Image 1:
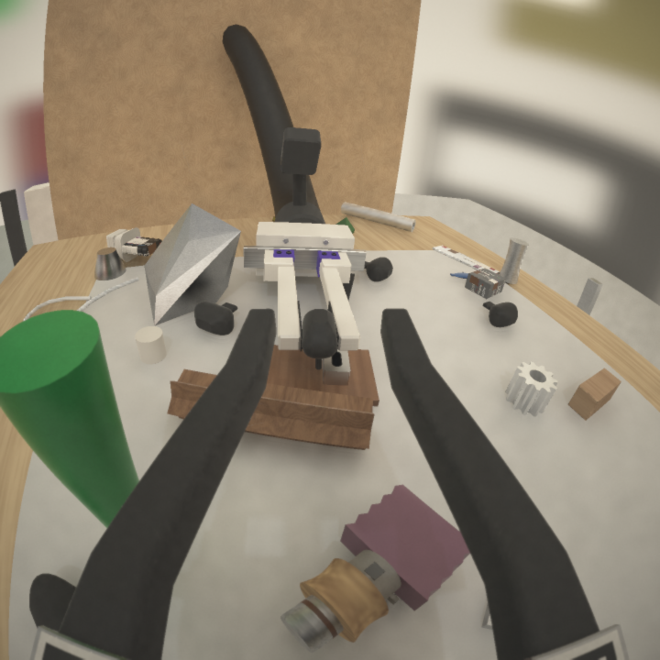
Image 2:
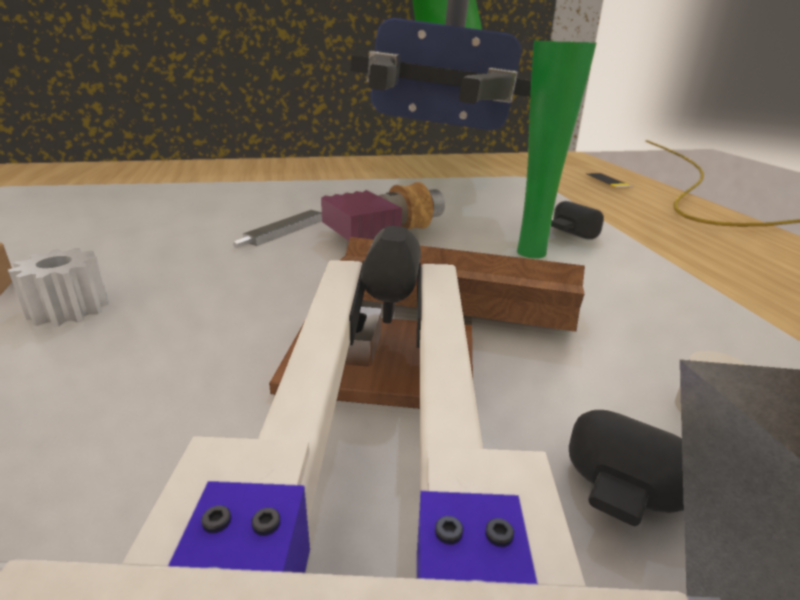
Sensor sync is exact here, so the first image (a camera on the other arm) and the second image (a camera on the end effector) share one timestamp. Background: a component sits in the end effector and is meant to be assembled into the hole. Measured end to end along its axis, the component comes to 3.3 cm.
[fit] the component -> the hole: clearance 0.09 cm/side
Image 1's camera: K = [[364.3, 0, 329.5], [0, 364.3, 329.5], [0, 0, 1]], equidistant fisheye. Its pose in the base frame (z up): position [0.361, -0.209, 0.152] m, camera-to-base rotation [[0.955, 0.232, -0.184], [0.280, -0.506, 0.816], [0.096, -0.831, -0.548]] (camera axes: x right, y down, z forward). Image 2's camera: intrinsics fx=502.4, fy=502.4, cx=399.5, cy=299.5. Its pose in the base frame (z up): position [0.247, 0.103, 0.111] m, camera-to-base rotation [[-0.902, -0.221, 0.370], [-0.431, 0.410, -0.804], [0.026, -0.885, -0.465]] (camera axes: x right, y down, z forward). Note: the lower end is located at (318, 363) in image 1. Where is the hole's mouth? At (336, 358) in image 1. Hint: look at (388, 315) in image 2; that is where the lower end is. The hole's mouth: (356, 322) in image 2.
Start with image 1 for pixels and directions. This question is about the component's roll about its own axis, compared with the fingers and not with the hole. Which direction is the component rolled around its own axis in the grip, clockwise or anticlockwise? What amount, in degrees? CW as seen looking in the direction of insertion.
Clockwise, 4 degrees

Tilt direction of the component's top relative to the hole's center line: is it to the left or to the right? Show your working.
Lower end at (318, 363)
30 mm back along its center line: (319, 320)
If it were straight, that would be at (322, 320)
The difference has a component of 2.8 px to the left
At about 1.84 px/mm, that's 2.8 / 1.84 = 1.5 mm
Its top leans asin(1.5 / 30) = 3° that way, so its lower end points to the right
Answer: Left

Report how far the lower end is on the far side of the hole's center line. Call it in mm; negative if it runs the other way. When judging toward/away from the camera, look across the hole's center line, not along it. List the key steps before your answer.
Image 1: lower end at (318, 363), hole at (336, 358)
Image 2: lower end at (388, 315), hole at (356, 322)
Let g be the gap along the axis, d the offset away from image 1's camera, and s the offset to the right in image 1
s ≈ -10.5 mm
In image 1 it looks -4.2 mm out along the axis: 0.79 g + 0.61 d + 0.02 s = -4.2
In image 2 it looks 2.3 mm out along the axis: 0.86 g - 0.48 d + 0.15 s = 2.3
Solving: g = 0.5 mm, d = -7.2 mm
Answer: -7.2

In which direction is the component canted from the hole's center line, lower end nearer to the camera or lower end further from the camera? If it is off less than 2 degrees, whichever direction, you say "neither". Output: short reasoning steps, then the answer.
If it were straight, the component would be seen about 51° from end-on
It's seen about 51° from end-on
Its top leans 51 - 51 = 0°
Answer: neither
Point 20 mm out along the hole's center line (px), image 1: (340, 331)
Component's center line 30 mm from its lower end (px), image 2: (394, 241)
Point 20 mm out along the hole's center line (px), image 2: (355, 273)
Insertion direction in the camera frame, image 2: [-0.03, 0.88, 0.47]
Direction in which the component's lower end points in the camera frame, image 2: [-0.08, 0.88, 0.47]
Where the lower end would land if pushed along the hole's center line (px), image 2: (388, 316)
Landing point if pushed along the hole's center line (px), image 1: (318, 364)

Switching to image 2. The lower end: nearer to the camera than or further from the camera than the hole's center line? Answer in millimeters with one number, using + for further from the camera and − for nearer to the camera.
4.1

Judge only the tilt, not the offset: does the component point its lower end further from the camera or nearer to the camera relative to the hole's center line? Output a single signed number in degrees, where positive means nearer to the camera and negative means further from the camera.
0
